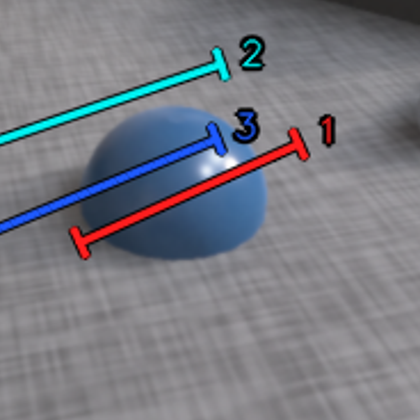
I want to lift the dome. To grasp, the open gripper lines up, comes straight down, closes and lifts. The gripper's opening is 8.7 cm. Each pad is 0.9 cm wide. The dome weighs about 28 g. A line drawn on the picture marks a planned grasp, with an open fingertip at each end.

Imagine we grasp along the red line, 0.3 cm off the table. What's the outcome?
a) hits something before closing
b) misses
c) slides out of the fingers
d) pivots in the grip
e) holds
e
